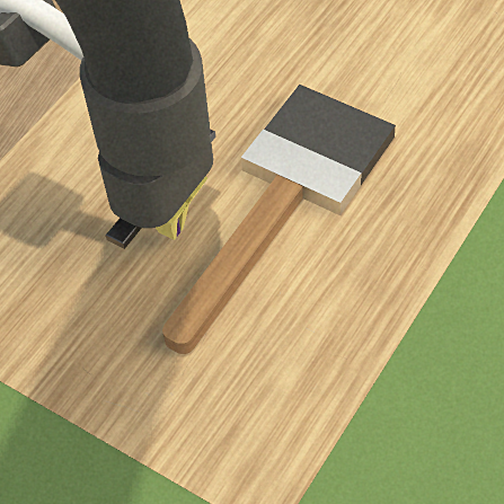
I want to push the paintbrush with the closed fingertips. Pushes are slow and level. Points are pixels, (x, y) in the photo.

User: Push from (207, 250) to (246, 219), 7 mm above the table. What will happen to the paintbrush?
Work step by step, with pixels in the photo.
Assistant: In the photo, it goes mostly right.
The center of mass is at (290, 185).
The push's line passes through the center of mass.
Pushing right, through the center of mass, slides it with almost no turn.
Answer: It slides along with almost no turn.
